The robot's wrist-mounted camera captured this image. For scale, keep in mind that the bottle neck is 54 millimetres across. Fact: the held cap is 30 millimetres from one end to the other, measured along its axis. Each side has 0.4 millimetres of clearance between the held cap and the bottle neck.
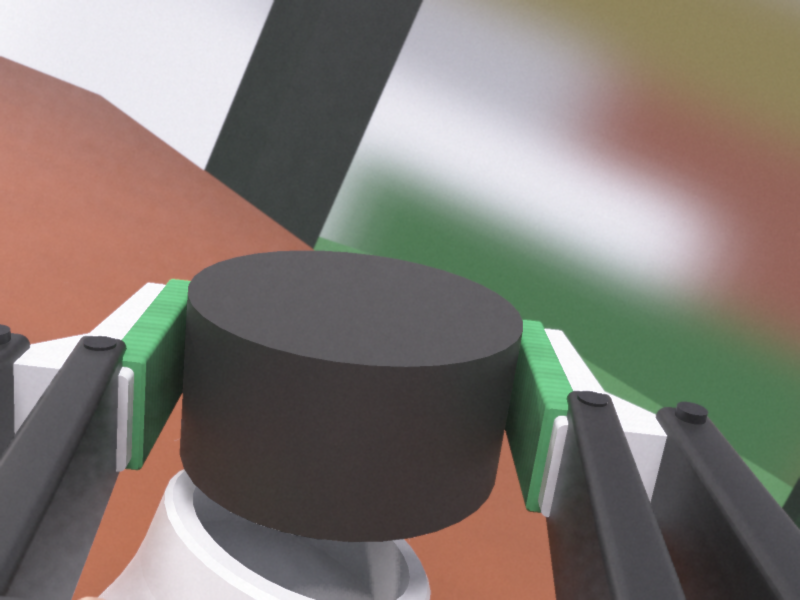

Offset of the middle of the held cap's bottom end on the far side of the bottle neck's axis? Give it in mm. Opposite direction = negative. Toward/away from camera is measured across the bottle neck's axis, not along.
1.3
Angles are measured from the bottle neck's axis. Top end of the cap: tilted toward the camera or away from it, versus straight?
Toward
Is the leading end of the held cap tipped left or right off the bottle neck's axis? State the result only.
Right
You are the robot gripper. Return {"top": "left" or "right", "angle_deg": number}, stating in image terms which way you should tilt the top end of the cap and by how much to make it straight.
{"top": "right", "angle_deg": 16.2}
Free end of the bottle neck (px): [303, 531]
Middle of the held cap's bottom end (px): [340, 450]
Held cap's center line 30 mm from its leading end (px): [357, 300]
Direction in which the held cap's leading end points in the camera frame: [-0.13, 0.94, 0.32]
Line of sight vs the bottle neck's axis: 64.7°
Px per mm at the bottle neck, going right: 5.3
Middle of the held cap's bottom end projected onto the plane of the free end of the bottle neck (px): [304, 528]
